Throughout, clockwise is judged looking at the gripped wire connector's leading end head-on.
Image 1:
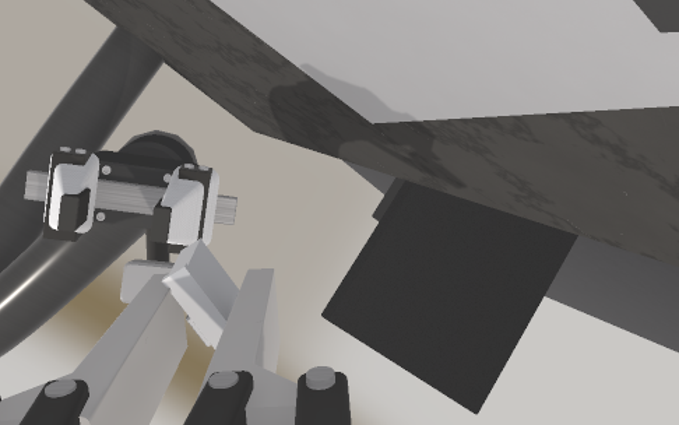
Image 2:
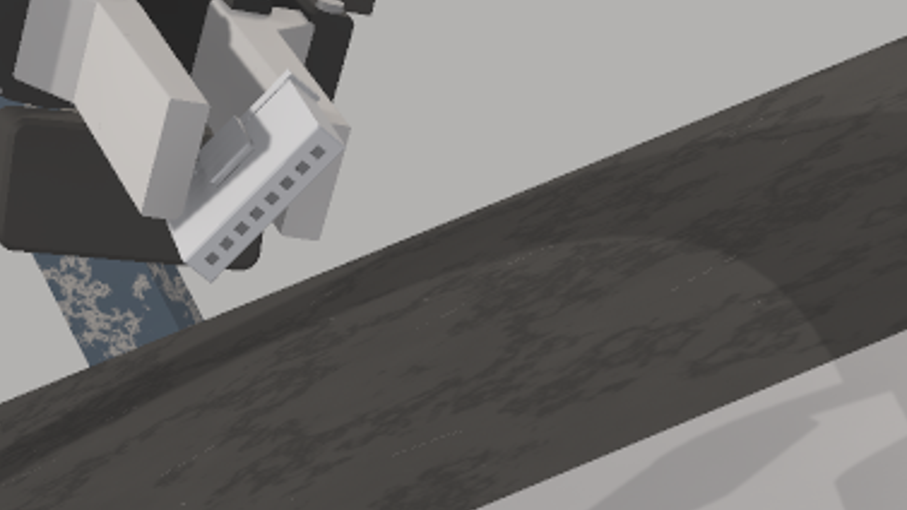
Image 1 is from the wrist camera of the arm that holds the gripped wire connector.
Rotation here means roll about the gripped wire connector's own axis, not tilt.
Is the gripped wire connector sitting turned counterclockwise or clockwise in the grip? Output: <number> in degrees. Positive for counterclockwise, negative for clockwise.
-29
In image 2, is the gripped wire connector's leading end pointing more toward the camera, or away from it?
Toward
